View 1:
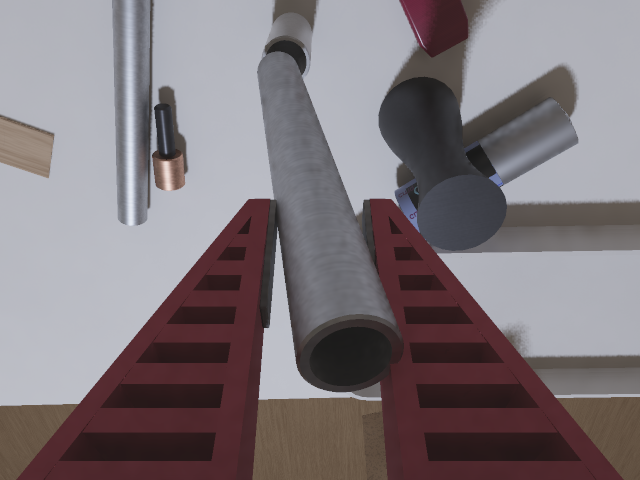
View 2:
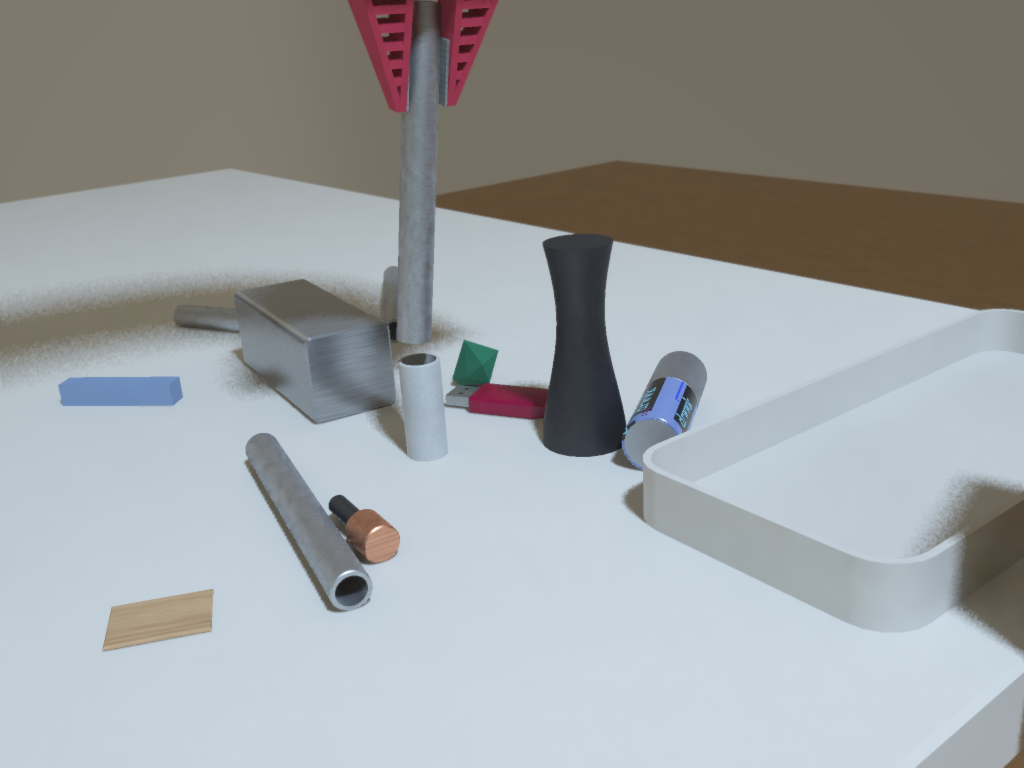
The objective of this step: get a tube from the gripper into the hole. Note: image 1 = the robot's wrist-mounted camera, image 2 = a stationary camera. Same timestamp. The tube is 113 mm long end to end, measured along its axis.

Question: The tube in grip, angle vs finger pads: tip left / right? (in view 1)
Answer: Left
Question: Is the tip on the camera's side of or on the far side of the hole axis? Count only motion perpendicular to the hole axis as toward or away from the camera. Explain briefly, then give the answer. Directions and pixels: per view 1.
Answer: View 1: tip at (278, 73), hole at (285, 61)
View 2: tip at (413, 339), hole at (418, 359)
Let g be the gap along the axis, d the offset away from view 1's camera, and s the offset to the right in view 1
s ≈ -1.5 mm
In view 1 it looks 3.6 mm out along the axis: 0.26 g + 0.96 d + 0.02 s = 3.6
In view 2 it looks 7.2 mm out along the axis: 0.95 g - 0.31 d + 0.08 s = 7.2
Solving: g = 8.2 mm, d = 1.6 mm
Answer: Far side
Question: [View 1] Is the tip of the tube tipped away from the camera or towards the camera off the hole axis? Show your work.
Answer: Tip at (278, 73)
50 mm back along its center line: (295, 138)
If it were straight, that would be at (262, 140)
The difference has a component of 8.6 px towards the camera
At about 4.33 px/mm, that's 8.6 / 4.33 = 2.0 mm
Its rear end leans asin(2.0 / 50) = 2° that way, so its tip points away from the camera
Answer: Away
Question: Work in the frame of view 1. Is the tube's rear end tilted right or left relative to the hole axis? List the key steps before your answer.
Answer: Tip at (278, 73)
50 mm back along its center line: (295, 138)
If it were straight, that would be at (262, 140)
The difference has a component of 31.5 px right
At about 4.68 px/mm, that's 31.5 / 4.68 = 6.7 mm
Its rear end leans asin(6.7 / 50) = 8° that way, so its tip points left
Answer: Right
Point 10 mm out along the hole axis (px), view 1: (284, 71)
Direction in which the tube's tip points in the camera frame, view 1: [-0.14, -0.55, 0.82]
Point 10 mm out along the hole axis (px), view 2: (416, 333)
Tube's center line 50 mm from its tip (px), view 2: (417, 198)
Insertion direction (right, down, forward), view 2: [0.06, 0.93, 0.35]
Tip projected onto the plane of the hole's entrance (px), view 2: (416, 361)
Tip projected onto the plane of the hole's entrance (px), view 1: (280, 65)
